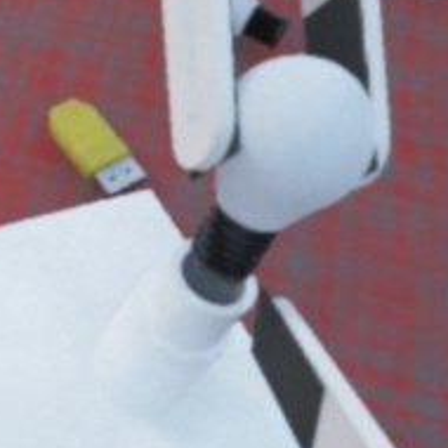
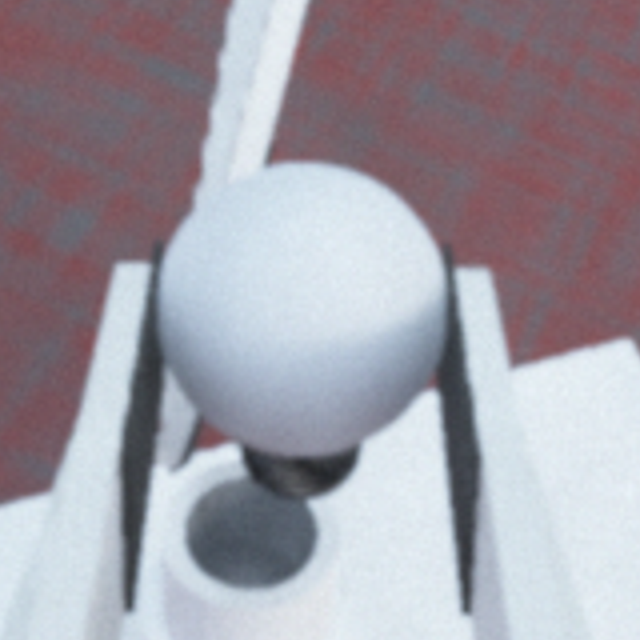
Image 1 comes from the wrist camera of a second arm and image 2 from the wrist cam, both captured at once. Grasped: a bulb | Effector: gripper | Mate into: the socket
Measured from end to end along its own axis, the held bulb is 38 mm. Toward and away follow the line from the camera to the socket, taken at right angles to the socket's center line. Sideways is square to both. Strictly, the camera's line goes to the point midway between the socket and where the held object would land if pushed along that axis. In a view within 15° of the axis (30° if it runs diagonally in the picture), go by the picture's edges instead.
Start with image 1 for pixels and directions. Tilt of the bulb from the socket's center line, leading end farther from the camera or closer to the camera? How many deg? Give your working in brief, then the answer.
If it were straight, the bulb would be seen about 46° from end-on
It's seen about 56° from end-on
Its tail end leans 56 - 46 = 10° farther from the camera, so its leading end points closer to the camera
=> Closer, 10°

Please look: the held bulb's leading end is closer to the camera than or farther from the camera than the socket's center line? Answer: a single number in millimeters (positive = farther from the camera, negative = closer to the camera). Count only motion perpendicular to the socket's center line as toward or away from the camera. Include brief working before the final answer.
Image 1: leading end at x=220, y=260, socket at x=213, y=276
Image 2: leading end at x=300, y=445, socket at x=251, y=532
Let g be the gap along the axis, d the offset away from image 1's camera, and s the offset to the right in image 1
s ≈ -0.8 mm
In image 1 it looks 2.9 mm out along the axis: 0.7 g + 0.71 d = 2.9
In image 2 it looks 8.2 mm out along the axis: 0.56 g - 0.61 d + 0.56 s = 8.2
Solving: g = 9.6 mm, d = -5.4 mm
=> -5.4

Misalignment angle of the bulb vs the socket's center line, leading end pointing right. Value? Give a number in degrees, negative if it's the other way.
+6
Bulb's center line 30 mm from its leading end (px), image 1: x=303, y=115
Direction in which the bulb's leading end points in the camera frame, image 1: [-0.26, 0.72, 0.64]
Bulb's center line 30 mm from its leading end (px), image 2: x=302, y=287
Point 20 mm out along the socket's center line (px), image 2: x=257, y=403
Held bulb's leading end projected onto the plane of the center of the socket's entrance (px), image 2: x=295, y=504
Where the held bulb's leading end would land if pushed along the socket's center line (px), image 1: x=196, y=290

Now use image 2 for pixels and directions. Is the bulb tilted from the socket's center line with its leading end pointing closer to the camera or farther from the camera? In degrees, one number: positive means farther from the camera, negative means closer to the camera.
+12

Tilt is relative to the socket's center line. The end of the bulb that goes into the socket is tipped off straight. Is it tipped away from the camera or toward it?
away
